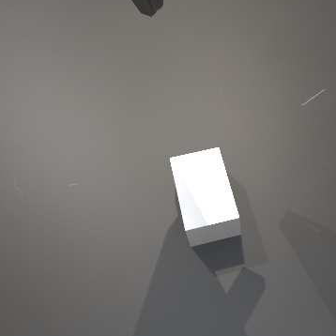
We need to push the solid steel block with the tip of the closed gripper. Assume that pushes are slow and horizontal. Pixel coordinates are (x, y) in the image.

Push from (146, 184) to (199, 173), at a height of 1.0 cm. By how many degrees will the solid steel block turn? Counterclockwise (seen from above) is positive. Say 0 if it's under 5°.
-35
